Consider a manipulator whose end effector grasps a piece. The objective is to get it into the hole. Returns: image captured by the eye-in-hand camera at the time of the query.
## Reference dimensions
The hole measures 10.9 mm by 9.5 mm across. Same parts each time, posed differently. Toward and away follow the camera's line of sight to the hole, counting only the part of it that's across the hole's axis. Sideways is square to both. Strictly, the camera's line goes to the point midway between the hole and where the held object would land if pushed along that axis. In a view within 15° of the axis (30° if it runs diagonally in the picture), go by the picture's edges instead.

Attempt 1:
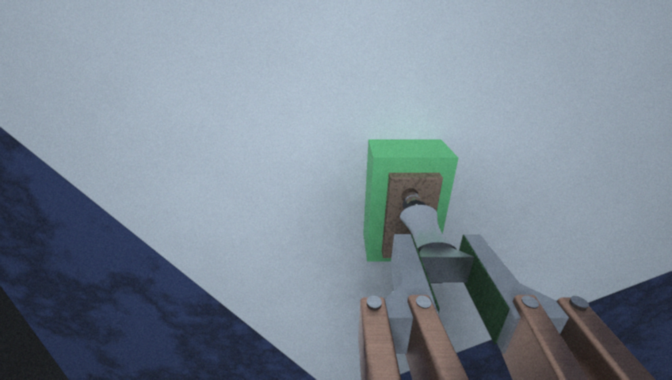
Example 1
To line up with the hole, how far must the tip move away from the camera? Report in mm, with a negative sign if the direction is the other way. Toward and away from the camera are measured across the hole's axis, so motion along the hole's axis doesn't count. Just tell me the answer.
0.0

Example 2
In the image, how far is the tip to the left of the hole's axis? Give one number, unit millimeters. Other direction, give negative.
0.0

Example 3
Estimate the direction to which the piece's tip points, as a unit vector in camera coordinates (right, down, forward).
[0.00, -0.48, 0.88]

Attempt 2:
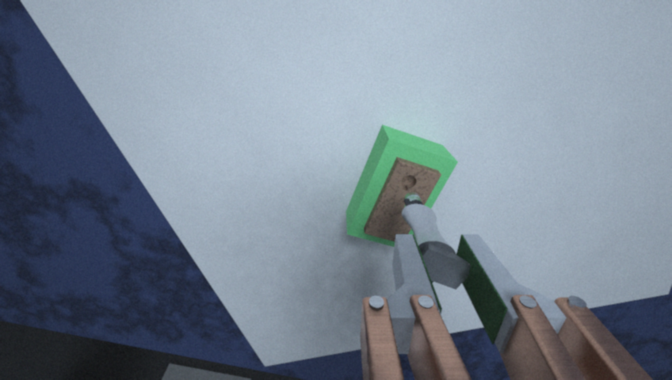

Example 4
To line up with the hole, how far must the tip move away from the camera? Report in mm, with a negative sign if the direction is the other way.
2.9

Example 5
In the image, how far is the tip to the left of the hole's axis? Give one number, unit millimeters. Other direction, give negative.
2.6

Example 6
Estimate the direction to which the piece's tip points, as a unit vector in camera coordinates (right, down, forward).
[0.00, -0.48, 0.88]

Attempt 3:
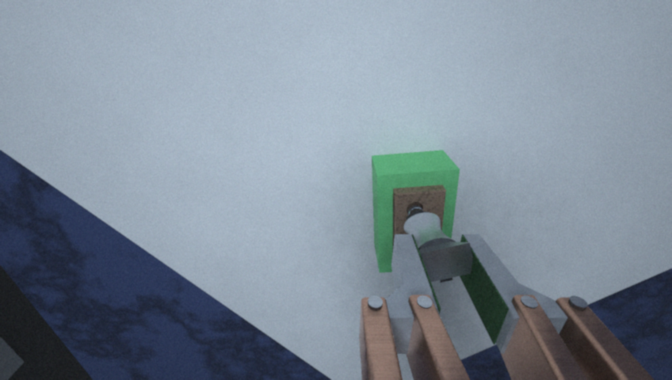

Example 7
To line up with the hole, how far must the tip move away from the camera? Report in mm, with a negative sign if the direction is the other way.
1.6

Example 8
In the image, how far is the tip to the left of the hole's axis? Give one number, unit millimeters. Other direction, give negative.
0.7

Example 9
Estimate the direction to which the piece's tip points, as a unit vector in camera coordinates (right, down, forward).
[0.05, -0.29, 0.96]

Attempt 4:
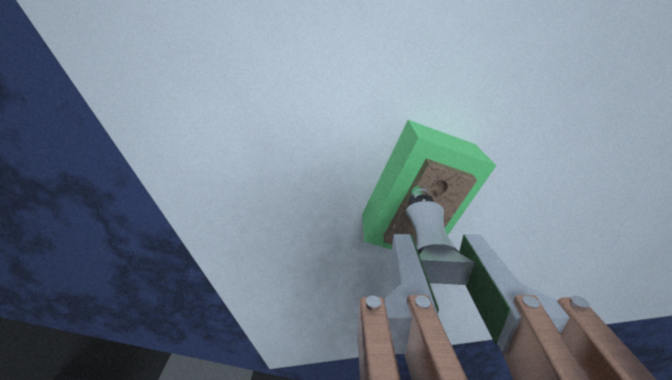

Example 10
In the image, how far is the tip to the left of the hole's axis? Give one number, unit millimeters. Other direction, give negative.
10.3

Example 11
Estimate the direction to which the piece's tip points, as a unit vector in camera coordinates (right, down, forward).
[0.07, -0.56, 0.82]

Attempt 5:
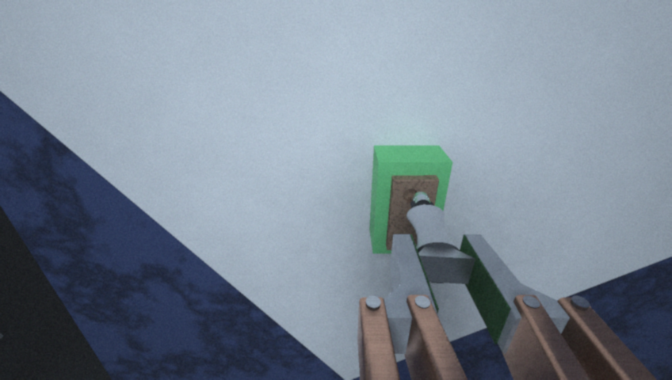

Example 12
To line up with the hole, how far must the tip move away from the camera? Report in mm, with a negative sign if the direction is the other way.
11.8

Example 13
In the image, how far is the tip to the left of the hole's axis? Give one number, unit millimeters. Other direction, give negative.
-4.7

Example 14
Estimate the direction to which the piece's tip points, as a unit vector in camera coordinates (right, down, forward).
[0.09, -0.48, 0.87]

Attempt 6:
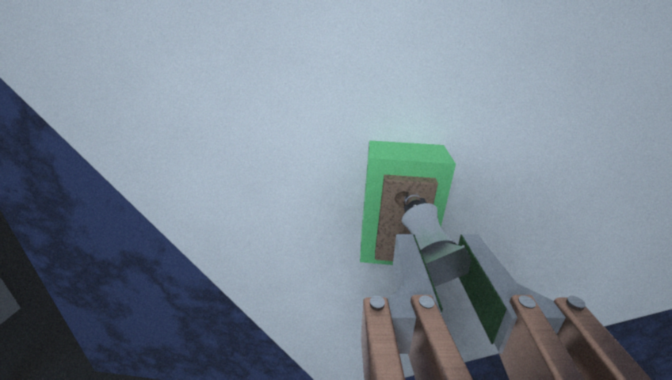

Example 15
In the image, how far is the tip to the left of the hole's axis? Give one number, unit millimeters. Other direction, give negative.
-4.6

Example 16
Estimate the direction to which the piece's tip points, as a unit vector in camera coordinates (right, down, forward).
[0.00, -0.48, 0.88]

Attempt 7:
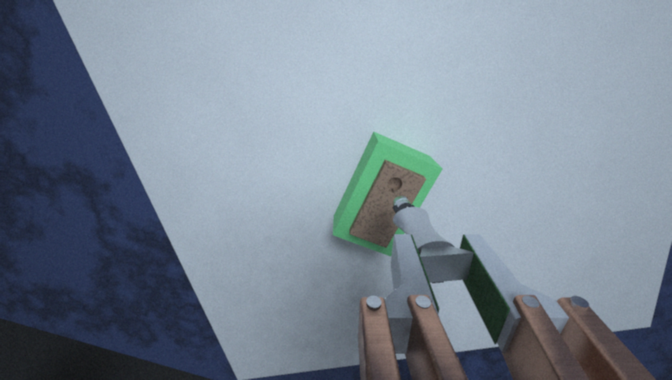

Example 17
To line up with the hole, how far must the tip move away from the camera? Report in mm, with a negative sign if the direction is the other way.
1.4

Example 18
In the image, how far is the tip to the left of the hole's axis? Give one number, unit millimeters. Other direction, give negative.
1.4

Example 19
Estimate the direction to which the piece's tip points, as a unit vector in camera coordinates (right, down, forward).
[-0.12, -0.43, 0.90]
